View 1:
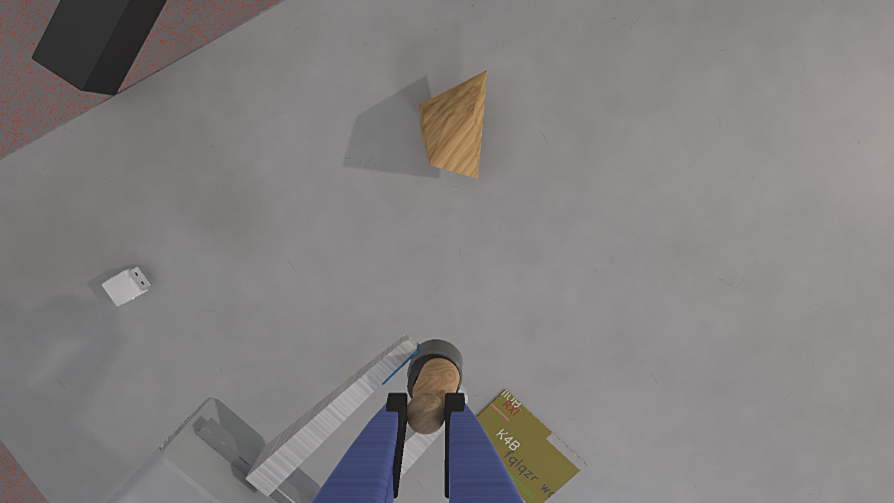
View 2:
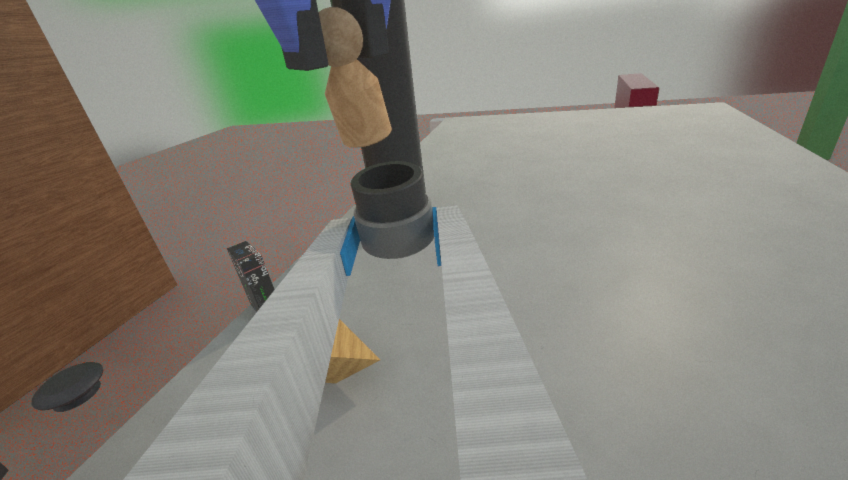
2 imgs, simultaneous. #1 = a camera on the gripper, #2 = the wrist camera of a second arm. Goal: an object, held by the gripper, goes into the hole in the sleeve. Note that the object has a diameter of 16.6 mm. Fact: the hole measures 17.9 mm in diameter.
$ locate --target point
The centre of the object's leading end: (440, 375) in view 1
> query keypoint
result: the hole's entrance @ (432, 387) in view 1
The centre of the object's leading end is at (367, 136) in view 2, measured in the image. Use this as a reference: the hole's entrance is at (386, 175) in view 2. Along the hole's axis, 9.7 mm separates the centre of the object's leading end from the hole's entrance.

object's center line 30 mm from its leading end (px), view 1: (425, 414)
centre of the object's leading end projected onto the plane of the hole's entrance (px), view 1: (441, 364)
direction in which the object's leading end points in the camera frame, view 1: [0.17, -0.25, 0.95]

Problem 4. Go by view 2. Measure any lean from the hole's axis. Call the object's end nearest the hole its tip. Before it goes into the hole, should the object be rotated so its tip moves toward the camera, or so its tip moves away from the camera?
It should be rotated so its tip moves toward the camera.

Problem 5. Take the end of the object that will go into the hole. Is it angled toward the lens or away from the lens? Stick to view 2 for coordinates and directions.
Away from the lens
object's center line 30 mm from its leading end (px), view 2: (335, 36)
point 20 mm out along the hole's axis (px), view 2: (373, 112)

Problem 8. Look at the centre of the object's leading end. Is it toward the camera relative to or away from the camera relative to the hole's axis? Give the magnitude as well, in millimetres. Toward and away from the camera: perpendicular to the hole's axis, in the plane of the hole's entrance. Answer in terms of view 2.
away, 11.8 mm

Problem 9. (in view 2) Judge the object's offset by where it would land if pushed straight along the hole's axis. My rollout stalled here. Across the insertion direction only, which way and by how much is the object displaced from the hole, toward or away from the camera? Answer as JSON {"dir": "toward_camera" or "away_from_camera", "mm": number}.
{"dir": "away_from_camera", "mm": 11.8}
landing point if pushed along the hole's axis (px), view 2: (373, 163)

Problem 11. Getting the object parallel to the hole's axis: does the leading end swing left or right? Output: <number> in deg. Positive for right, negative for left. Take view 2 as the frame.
-5
